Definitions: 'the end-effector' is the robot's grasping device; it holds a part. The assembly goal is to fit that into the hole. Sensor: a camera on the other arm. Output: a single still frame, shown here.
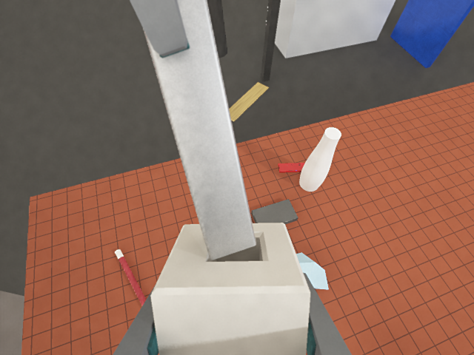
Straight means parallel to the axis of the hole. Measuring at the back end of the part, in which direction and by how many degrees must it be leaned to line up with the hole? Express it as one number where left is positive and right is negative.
-10°

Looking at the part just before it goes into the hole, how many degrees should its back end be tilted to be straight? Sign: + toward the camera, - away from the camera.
-4°

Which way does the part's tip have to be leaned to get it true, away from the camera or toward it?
Toward

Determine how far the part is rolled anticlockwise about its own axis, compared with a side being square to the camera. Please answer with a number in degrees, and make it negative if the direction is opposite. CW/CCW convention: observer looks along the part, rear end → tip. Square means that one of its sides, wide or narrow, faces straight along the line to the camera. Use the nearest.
6

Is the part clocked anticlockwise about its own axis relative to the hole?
yes

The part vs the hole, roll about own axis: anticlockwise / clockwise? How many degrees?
16° anticlockwise

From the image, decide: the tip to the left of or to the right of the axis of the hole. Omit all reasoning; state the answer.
left

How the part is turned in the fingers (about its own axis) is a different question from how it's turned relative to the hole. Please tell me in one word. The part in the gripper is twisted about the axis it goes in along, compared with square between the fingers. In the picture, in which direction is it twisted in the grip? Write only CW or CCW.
CCW
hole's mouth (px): (237, 245)
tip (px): (228, 240)
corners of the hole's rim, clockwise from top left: (215, 234), (259, 233), (263, 258), (211, 258)
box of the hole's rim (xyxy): [211, 233, 263, 258]
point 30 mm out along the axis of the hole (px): (235, 179)
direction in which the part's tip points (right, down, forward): [0.19, 0.91, 0.36]
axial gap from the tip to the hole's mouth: 2.2 mm
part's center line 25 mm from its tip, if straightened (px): (226, 185)
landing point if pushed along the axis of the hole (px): (228, 244)
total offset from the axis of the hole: 3.8 mm
